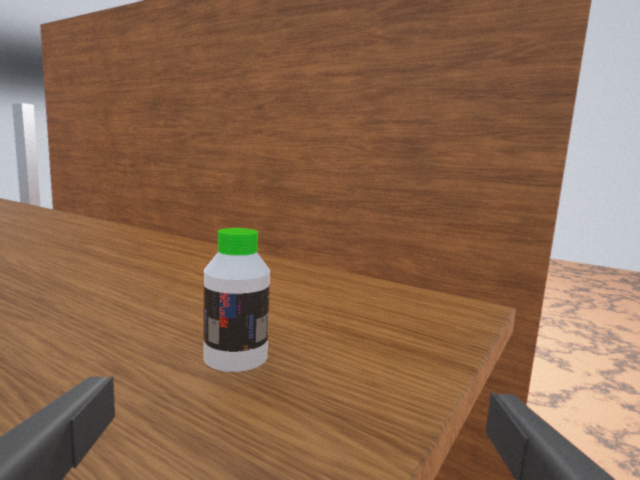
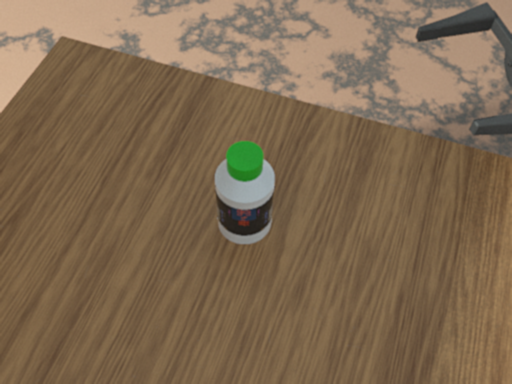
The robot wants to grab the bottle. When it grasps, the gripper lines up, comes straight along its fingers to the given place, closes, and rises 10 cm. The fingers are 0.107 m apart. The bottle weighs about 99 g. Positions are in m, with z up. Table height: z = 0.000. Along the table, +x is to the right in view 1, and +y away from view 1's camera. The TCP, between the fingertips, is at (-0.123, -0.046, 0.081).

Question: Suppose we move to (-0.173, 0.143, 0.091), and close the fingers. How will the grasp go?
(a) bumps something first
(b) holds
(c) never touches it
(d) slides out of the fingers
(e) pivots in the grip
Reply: b

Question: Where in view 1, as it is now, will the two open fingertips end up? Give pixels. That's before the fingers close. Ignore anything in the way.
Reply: (168, 234) and (318, 241)

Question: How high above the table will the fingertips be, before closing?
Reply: 0.091 m

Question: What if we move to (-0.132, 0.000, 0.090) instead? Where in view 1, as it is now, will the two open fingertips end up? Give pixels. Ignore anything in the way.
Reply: (143, 308) and (420, 321)

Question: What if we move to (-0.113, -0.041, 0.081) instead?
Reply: (155, 387) and (512, 402)

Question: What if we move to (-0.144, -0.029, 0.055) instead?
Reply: (78, 437) and (396, 449)
